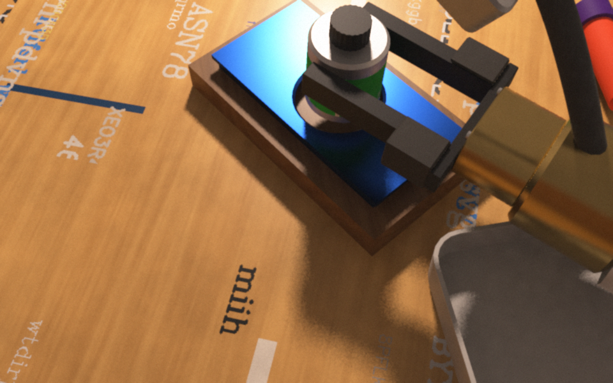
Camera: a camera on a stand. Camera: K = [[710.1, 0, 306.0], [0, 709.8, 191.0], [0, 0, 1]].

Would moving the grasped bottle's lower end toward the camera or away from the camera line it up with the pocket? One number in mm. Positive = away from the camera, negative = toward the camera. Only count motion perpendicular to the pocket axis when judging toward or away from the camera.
6
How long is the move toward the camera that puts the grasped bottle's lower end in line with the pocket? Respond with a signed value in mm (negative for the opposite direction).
-6
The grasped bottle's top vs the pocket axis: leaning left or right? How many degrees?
right, 3°
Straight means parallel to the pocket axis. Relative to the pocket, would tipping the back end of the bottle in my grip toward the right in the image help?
No
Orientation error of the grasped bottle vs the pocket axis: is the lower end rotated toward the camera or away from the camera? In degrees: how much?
away, 1°
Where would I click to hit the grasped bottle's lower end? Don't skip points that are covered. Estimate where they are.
(341,94)
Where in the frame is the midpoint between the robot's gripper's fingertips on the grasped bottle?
(334,45)
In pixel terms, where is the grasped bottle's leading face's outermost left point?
(307,92)
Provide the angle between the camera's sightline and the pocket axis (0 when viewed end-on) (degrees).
40°
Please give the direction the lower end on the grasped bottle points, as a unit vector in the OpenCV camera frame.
[-0.04, 0.52, 0.85]
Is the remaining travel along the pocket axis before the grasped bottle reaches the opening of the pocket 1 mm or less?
no
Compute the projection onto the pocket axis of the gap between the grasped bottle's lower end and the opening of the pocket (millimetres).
8 mm
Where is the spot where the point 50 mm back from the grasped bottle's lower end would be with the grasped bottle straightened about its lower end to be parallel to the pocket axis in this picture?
(344,34)
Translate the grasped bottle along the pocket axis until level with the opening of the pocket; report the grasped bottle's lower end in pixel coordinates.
(341,103)
